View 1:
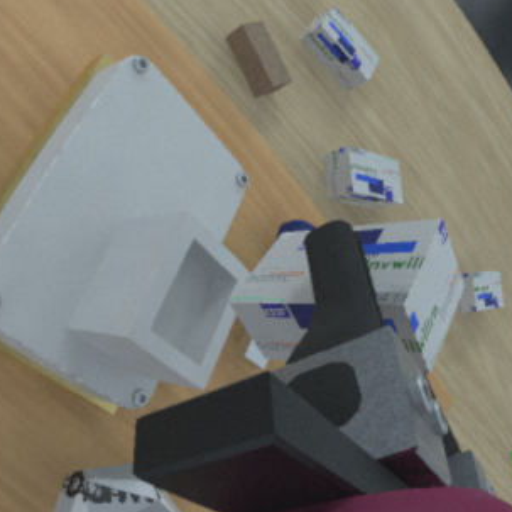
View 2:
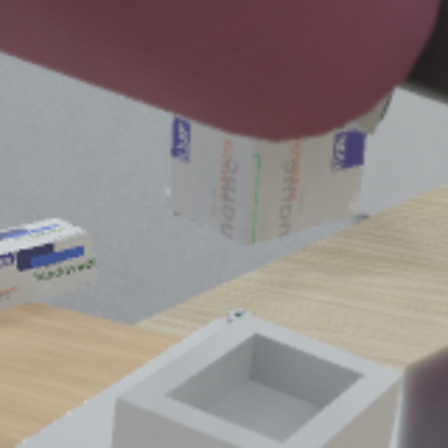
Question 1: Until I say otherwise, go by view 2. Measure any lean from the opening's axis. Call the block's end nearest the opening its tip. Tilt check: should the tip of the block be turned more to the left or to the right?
left
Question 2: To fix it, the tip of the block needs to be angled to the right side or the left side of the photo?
It needs to be angled to the left side.
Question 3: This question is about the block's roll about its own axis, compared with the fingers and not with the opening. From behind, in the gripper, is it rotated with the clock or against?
with
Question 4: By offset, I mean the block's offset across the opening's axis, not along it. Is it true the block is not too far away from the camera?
No
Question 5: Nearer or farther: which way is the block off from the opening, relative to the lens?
Farther
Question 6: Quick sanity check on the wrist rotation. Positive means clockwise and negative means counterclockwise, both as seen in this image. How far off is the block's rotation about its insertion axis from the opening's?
16°
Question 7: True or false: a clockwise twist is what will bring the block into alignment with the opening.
False
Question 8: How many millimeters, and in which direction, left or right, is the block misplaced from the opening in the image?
4.8 mm, left
